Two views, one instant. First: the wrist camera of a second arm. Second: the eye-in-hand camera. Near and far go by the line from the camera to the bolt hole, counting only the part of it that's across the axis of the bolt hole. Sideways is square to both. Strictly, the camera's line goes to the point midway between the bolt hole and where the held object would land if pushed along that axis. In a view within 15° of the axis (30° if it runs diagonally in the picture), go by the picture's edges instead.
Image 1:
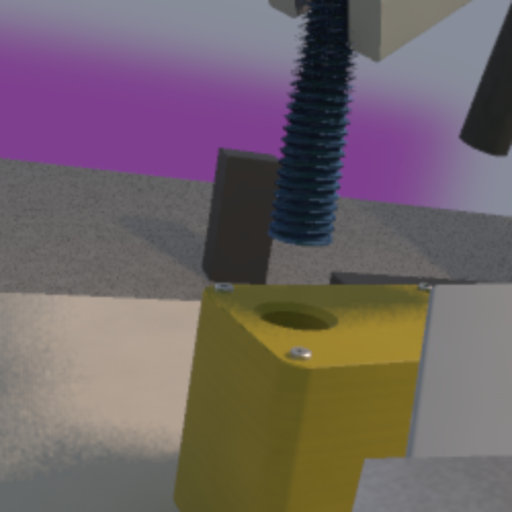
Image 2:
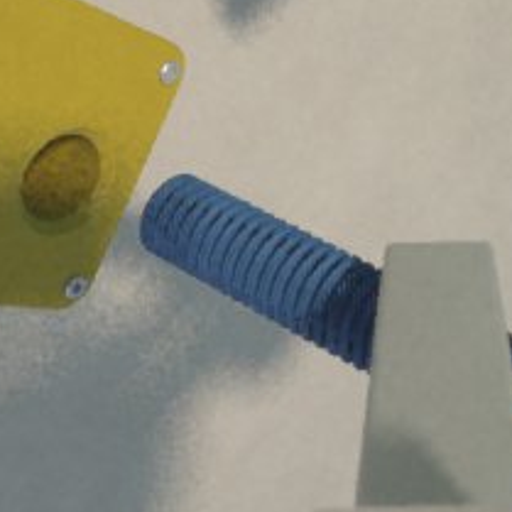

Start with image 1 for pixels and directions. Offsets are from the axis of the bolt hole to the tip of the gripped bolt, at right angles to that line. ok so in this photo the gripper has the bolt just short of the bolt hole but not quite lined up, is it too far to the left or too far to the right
too far to the left
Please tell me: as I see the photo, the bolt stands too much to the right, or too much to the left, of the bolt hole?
Too much to the left
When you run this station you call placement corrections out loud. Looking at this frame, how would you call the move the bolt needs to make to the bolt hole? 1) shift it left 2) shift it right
2
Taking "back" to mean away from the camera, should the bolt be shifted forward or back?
back
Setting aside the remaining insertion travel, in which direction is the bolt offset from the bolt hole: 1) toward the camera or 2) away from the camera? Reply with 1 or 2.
1
